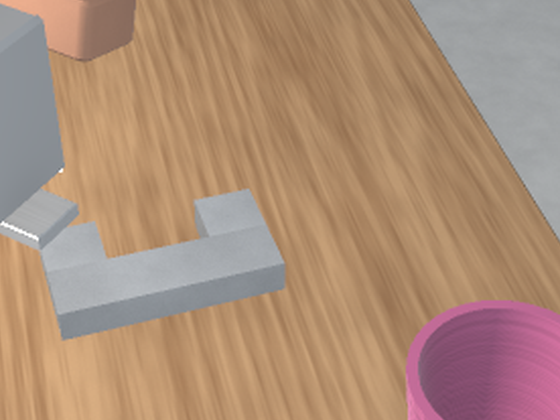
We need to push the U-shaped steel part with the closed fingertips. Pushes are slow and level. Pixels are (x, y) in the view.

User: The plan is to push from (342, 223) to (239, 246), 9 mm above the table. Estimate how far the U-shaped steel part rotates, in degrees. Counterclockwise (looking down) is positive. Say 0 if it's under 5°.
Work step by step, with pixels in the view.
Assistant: In the view, it goes mostly left.
The center of mass is at (162, 267).
The push's line passes through the center of mass.
Pushing left, through the center of mass, slides it with almost no turn.
Answer: 0
